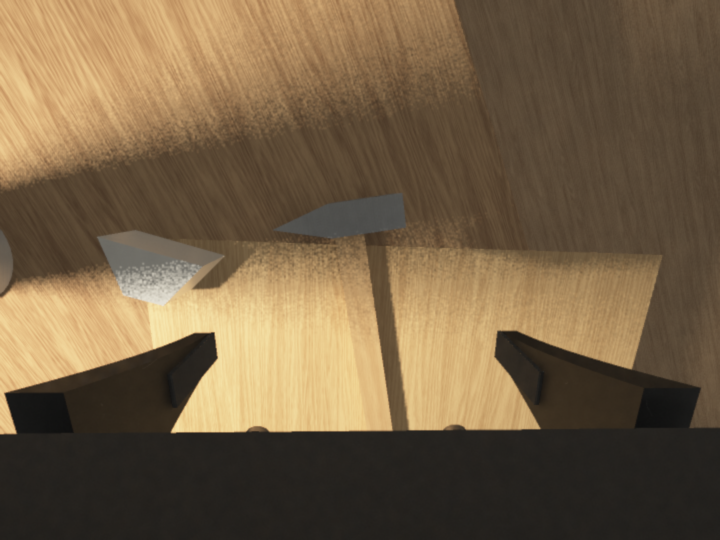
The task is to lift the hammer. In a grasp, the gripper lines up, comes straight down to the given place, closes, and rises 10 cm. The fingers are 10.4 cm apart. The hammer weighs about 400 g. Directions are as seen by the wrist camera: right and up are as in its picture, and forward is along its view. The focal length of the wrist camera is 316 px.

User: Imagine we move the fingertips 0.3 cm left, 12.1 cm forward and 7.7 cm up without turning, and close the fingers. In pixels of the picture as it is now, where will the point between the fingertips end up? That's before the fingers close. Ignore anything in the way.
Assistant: [353, 205]

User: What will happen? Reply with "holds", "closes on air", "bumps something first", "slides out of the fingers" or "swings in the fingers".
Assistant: slides out of the fingers
